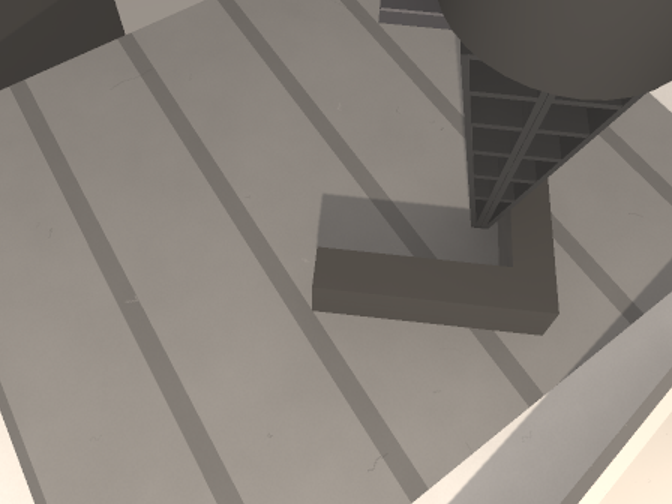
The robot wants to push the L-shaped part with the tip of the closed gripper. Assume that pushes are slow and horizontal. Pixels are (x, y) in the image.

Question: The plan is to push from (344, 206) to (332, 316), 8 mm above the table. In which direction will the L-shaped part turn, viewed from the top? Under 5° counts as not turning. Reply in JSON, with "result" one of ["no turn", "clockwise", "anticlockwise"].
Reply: {"result": "anticlockwise"}
